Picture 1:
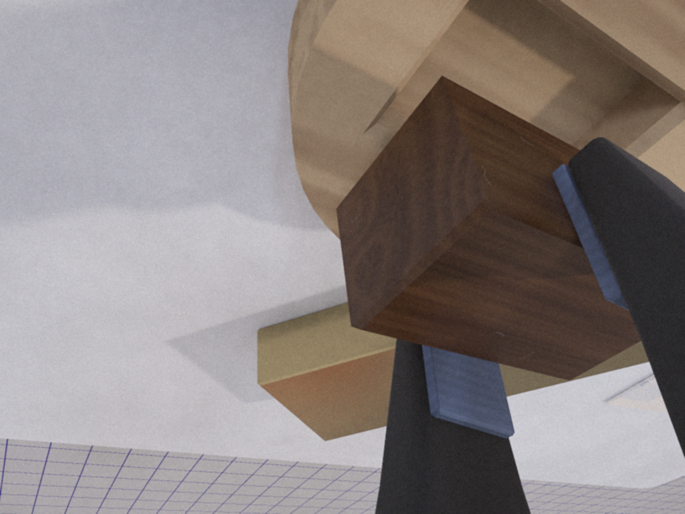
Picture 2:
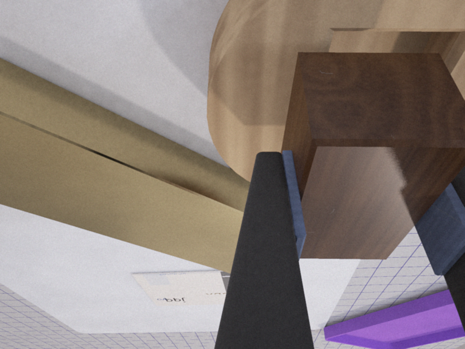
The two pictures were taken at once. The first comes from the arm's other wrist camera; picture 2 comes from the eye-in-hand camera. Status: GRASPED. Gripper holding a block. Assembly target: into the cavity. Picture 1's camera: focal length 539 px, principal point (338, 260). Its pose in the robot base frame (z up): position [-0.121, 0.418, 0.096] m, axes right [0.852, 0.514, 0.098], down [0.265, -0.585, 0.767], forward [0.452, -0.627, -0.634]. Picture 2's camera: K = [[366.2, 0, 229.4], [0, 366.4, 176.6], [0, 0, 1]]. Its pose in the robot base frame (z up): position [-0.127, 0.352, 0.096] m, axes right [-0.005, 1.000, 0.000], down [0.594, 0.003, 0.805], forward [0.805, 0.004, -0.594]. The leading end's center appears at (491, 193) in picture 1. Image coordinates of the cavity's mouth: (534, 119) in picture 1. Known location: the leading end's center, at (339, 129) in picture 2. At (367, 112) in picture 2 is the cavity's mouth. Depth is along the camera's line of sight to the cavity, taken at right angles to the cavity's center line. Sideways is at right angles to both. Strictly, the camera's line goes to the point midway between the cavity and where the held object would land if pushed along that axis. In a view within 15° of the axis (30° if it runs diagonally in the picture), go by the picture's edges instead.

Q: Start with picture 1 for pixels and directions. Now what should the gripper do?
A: Move the block 11 mm to the right and 1 mm nearer to the camera. Then slide it straight in.
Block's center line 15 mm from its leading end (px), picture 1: (518, 261)
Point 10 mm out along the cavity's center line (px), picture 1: (555, 156)
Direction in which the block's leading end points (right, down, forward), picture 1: [-0.09, -0.77, 0.63]
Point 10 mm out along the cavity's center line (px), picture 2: (376, 139)
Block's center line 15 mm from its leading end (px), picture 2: (350, 177)
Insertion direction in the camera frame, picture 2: [0.00, -0.80, 0.59]
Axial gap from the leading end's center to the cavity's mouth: 10 mm
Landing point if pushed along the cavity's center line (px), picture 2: (332, 101)
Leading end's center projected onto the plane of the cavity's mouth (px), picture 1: (476, 153)
